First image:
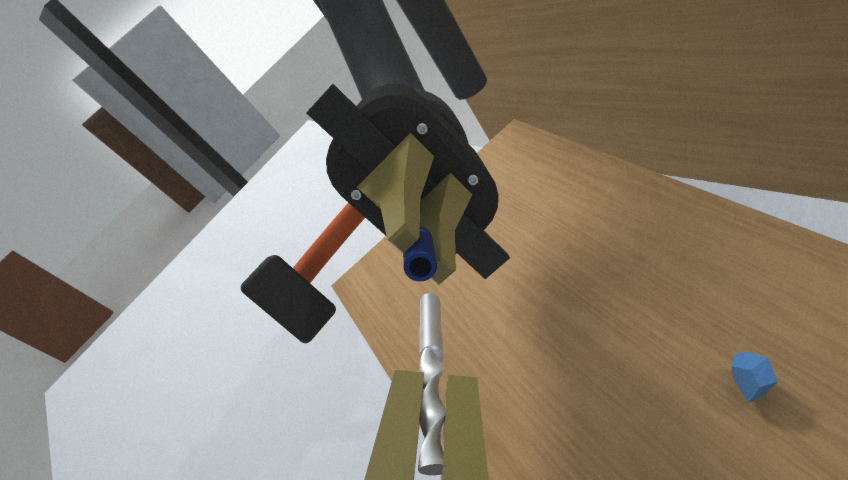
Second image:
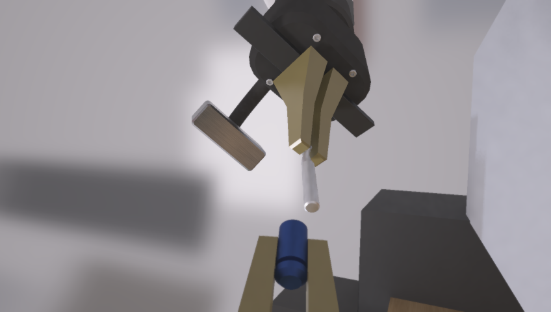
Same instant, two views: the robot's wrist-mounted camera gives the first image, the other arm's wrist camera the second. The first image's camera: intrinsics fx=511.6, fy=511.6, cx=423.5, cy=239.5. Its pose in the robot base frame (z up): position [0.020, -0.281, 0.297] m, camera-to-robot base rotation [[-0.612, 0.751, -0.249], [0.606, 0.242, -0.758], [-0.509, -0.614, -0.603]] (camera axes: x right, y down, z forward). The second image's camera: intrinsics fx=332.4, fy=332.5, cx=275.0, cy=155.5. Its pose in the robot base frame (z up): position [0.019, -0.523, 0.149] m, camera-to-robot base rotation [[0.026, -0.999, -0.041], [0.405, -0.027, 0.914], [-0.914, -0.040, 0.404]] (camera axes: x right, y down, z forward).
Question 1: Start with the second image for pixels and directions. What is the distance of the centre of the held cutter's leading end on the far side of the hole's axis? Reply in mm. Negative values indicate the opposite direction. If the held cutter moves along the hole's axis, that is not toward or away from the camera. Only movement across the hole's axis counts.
-2.9
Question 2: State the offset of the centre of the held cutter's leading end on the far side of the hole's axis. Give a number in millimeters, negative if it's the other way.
-2.9
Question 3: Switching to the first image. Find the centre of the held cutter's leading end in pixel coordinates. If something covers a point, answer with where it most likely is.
[430, 301]
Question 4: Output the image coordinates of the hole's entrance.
[420, 267]
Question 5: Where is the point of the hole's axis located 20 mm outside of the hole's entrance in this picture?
[423, 298]
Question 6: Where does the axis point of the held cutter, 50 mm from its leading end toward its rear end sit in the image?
[432, 409]
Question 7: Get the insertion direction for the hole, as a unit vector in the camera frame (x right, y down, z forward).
[-0.05, -0.40, 0.92]
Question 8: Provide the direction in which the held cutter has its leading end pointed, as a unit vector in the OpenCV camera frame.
[0.00, -0.37, 0.93]
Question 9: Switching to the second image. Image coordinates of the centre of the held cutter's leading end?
[311, 207]
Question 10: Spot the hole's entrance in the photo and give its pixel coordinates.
[293, 229]
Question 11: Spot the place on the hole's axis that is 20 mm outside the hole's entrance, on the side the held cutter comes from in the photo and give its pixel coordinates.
[295, 196]
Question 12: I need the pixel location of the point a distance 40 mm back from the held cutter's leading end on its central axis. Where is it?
[306, 154]
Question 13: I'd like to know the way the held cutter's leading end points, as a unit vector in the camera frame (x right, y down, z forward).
[-0.03, 0.54, -0.84]
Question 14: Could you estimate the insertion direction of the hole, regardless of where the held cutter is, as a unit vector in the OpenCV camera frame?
[-0.08, 0.53, -0.85]
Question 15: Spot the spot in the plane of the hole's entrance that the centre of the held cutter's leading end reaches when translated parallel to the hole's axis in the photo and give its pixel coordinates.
[312, 224]
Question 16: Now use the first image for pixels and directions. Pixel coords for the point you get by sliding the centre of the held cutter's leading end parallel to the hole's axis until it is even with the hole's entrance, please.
[428, 286]
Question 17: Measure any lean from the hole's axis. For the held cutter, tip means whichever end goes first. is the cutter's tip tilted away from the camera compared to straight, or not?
yes
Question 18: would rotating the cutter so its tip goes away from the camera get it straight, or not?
no
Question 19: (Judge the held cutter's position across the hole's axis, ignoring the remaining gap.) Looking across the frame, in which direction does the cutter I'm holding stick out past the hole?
To the right.
